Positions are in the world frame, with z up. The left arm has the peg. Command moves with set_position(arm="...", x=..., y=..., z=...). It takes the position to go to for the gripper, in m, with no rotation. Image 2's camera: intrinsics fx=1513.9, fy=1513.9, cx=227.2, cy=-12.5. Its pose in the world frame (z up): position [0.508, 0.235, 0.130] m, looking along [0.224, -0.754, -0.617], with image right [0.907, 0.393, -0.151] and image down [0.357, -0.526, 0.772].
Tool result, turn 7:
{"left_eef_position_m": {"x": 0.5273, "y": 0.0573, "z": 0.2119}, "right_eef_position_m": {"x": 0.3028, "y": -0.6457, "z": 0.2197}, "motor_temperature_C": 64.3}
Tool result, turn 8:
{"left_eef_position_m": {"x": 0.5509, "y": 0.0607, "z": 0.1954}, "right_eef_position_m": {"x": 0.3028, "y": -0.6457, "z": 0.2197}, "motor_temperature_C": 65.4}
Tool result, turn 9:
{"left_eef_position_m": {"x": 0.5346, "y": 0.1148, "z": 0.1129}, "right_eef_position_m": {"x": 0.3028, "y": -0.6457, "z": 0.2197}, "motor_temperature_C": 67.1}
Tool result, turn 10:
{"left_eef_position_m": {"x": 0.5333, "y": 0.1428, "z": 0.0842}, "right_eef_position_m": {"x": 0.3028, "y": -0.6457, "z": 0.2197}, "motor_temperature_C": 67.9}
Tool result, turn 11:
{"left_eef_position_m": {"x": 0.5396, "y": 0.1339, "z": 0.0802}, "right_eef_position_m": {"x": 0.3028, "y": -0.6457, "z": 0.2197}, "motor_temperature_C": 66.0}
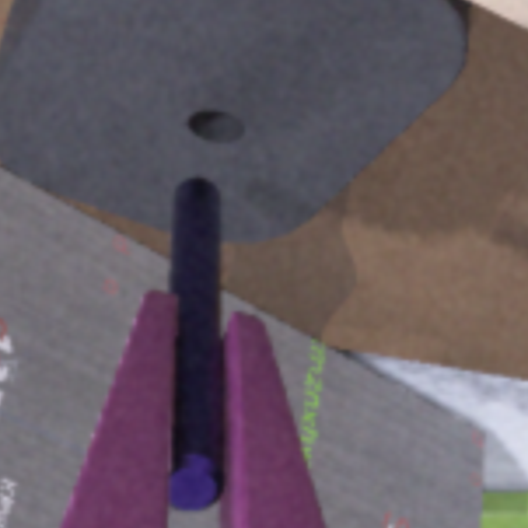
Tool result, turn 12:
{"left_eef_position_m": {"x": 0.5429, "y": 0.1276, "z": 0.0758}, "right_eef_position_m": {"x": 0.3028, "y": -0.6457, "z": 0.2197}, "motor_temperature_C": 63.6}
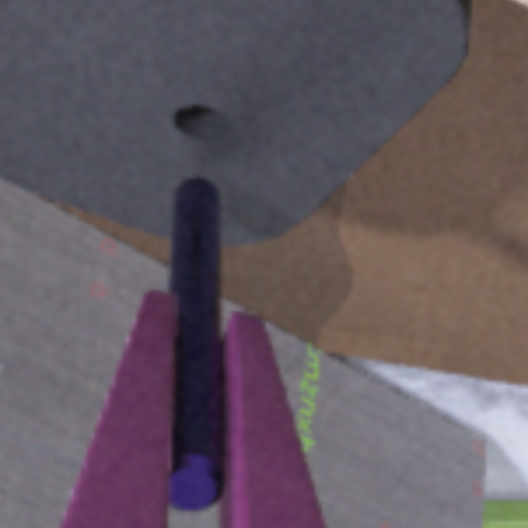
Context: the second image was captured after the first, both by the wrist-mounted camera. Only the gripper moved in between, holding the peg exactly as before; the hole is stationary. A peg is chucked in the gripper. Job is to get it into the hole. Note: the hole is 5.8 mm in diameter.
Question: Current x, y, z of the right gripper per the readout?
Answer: {"x": 0.3028, "y": -0.6457, "z": 0.2197}

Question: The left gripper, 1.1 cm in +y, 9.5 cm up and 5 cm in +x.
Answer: set_position(arm="left", x=0.5929, y=0.1386, z=0.1708)
